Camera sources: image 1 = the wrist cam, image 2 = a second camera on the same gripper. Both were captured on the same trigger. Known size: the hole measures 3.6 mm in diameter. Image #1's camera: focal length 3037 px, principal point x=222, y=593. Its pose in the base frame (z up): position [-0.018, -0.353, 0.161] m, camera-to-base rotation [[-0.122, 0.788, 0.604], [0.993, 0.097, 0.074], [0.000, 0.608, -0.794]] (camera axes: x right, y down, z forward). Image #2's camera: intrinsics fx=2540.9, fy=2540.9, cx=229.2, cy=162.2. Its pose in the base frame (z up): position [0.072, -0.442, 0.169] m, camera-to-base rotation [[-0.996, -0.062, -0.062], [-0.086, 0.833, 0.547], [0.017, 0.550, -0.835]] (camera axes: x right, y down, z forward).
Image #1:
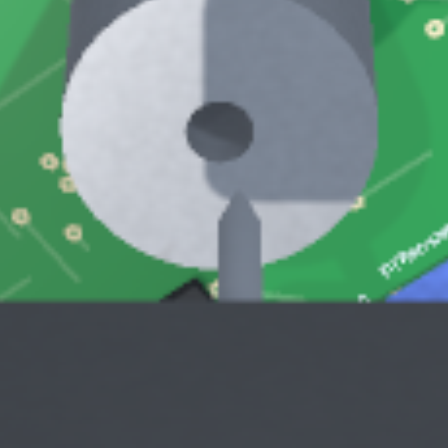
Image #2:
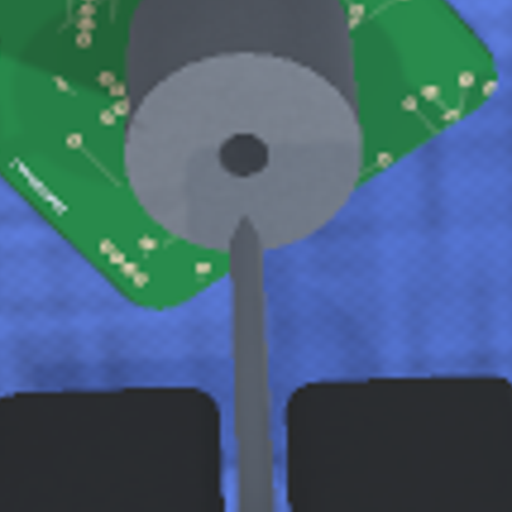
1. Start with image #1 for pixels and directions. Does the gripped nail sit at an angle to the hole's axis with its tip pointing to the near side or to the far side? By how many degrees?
0°
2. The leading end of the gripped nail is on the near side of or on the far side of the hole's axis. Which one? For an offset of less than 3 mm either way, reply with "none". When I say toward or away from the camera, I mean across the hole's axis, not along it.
none
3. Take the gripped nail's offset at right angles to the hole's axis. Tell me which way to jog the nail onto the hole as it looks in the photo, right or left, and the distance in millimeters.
Left, 1.0 millimeters
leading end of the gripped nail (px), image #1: x=239, y=193
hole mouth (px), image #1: x=219, y=132
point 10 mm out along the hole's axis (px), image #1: x=219, y=229
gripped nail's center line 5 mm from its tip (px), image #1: x=239, y=243
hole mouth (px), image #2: x=243, y=155
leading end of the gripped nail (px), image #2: x=244, y=216
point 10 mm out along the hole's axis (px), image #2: x=246, y=236
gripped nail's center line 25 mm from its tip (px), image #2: x=254, y=449
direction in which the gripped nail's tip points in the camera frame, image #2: [-0.02, -0.55, 0.84]
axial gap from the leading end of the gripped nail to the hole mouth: 6.2 mm
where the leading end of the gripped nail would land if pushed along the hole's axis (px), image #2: x=242, y=167
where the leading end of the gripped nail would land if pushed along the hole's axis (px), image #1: x=238, y=133
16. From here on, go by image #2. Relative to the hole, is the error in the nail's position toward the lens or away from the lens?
Away from the lens
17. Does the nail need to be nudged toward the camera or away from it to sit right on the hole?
Toward it
